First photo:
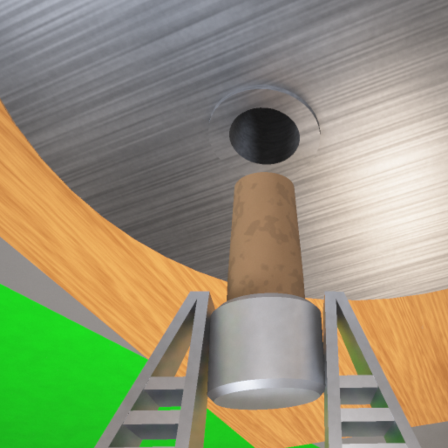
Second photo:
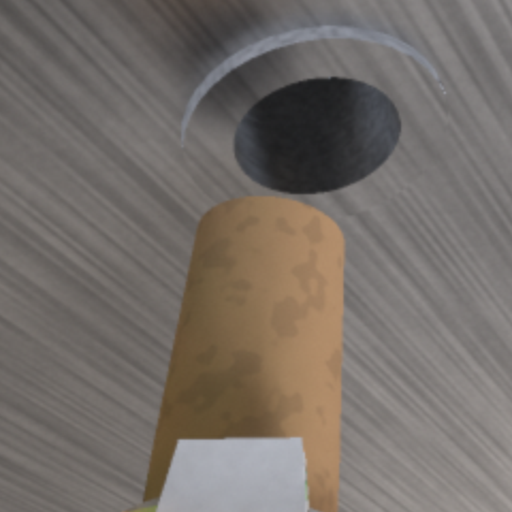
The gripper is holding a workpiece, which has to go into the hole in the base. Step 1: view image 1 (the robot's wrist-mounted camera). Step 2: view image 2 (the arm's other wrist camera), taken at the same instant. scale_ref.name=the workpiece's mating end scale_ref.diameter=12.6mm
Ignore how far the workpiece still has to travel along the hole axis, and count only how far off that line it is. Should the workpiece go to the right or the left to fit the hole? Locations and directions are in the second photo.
It should go to the right.
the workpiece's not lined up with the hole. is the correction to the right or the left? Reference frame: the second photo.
to the right
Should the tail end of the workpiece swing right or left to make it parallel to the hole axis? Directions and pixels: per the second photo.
Right
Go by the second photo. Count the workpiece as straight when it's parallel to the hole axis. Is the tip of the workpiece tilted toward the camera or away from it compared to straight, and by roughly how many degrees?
Toward the camera, 2.2°
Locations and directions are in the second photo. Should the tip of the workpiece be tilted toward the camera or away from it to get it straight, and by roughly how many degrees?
Away from the camera, 2.2°
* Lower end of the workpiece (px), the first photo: [264, 189]
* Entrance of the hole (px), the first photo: [264, 137]
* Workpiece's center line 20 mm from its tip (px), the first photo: [266, 290]
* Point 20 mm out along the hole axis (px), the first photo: [258, 212]
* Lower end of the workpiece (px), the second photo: [270, 239]
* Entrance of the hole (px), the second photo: [318, 138]
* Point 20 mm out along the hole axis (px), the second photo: [365, 348]
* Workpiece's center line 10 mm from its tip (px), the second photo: [257, 356]
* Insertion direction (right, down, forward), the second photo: [-0.21, -0.82, 0.54]
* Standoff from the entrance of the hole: 9.0 mm
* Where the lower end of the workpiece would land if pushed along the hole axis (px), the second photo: [254, 150]
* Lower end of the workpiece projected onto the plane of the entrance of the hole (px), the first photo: [267, 158]
